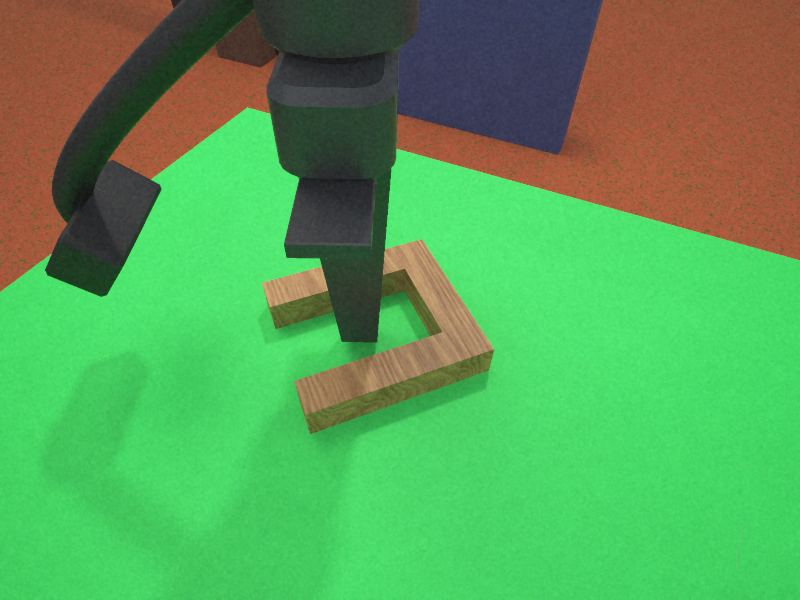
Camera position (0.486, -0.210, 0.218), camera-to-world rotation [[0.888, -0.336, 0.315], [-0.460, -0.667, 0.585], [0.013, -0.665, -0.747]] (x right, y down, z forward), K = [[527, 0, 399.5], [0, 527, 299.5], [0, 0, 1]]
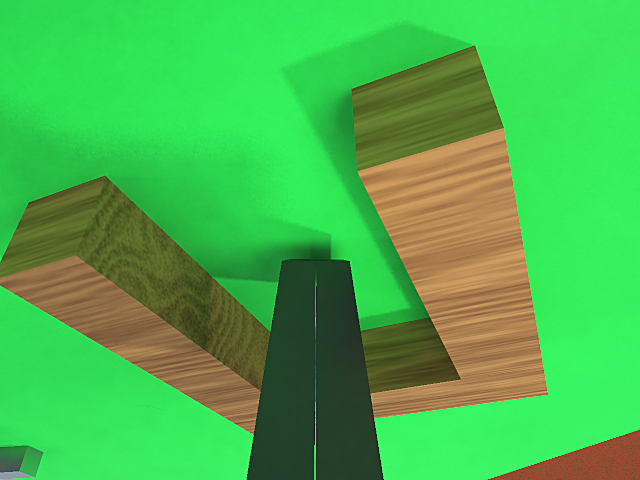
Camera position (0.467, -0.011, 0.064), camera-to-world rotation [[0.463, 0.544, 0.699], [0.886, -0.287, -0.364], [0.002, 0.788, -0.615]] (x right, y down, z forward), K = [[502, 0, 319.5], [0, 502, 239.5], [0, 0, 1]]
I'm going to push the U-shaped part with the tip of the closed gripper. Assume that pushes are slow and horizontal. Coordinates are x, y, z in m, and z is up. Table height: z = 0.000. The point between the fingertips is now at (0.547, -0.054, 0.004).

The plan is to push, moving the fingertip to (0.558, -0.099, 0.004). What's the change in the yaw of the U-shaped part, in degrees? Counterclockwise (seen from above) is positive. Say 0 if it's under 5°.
11

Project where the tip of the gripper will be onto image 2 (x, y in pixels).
(185, 342)

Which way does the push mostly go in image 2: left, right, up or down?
left

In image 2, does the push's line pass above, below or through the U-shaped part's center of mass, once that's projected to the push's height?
Above it

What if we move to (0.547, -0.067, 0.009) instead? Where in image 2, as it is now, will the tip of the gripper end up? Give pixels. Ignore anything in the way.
(264, 313)

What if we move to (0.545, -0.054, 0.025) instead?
(310, 364)

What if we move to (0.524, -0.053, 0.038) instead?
(244, 396)
